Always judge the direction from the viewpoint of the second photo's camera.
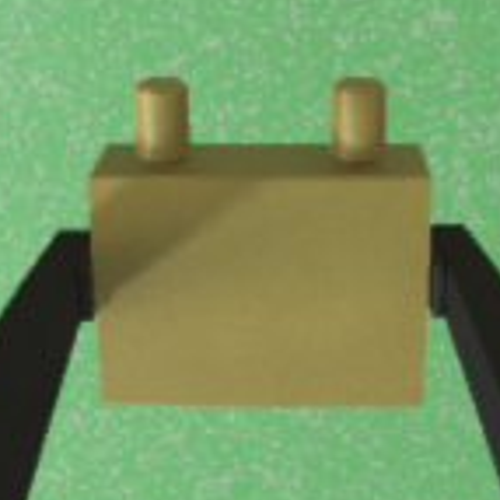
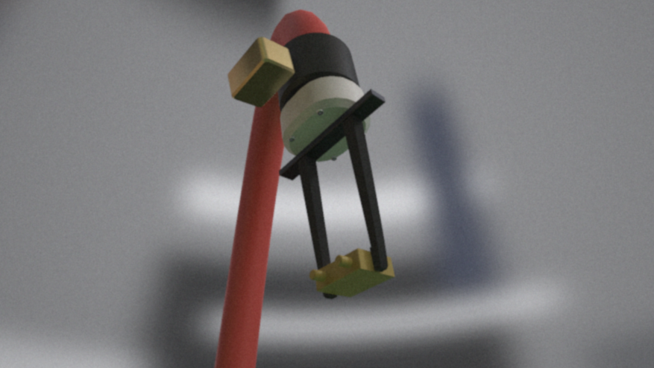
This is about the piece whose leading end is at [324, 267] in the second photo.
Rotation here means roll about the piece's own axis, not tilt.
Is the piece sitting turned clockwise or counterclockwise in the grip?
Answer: clockwise
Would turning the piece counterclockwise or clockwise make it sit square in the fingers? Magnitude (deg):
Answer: counterclockwise, 3°
